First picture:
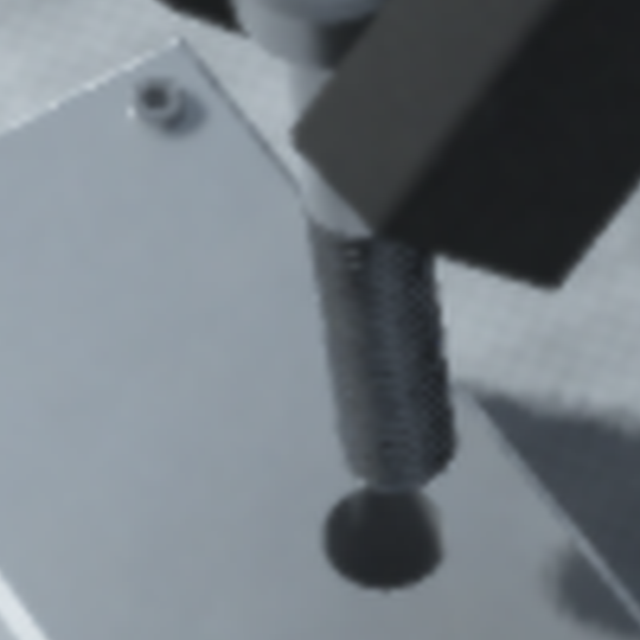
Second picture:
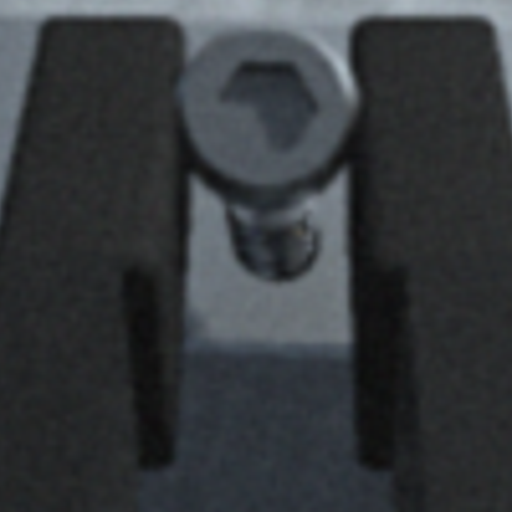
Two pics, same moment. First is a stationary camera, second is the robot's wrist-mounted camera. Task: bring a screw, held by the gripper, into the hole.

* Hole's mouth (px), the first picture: (385, 536)
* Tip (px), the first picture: (399, 448)
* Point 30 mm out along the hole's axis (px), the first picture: (377, 277)
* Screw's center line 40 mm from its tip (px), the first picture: (346, 65)
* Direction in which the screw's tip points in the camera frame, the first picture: [0.11, 0.66, 0.74]
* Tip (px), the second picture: (272, 241)
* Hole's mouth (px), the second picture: (279, 242)
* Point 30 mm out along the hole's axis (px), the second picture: (255, 194)
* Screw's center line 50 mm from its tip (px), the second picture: (266, 115)
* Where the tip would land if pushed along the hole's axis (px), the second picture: (278, 254)
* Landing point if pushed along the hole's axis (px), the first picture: (401, 527)
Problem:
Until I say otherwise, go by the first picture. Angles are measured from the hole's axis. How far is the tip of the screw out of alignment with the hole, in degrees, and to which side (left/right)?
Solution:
4 degrees, right
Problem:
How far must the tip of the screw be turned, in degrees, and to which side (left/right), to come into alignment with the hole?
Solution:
4 degrees, left
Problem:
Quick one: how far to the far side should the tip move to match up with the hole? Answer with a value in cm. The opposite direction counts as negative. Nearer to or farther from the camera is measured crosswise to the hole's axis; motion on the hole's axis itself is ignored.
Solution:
-0.07
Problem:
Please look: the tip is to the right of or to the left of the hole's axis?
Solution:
Right
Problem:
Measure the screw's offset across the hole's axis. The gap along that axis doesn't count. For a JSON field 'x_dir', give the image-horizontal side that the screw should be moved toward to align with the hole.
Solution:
left
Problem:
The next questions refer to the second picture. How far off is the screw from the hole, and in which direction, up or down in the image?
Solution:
1.3 mm down
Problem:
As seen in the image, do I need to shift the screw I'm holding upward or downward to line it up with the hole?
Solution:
upward
